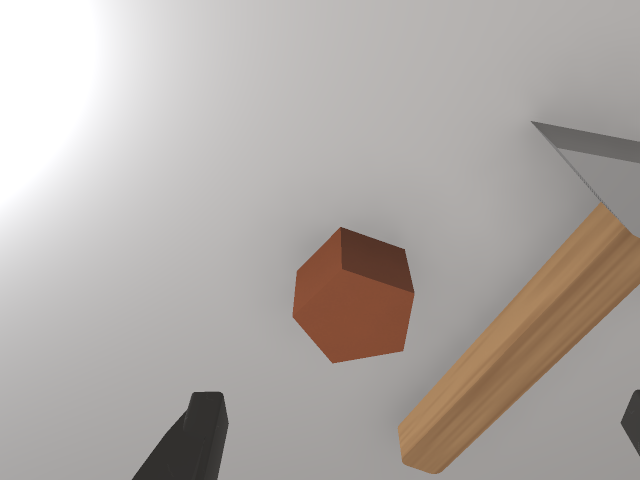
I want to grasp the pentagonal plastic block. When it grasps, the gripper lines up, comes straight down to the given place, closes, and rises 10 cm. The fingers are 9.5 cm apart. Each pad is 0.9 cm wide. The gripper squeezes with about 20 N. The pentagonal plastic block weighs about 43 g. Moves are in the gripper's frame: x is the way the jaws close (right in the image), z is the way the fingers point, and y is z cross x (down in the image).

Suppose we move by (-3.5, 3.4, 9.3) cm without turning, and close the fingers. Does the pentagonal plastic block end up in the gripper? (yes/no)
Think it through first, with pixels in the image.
Open fingertips: (194, 287) and (414, 285)
Their height above the table: 0.9 cm
Way in: clear.
The fingers overlap it by 2.2 cm from their tips.
Width at the pads: 4.5 cm
Once gripped, the pads press on it head-on.
Weight: about 43 g
Center of mass: (355, 296), 0.3 cm horizontally from the middle of where it's gripped
The pads can hold that.
Answer: yes

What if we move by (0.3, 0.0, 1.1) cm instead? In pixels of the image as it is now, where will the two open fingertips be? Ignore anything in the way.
(244, 374) and (616, 371)

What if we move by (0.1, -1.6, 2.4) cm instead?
(238, 293) and (603, 289)
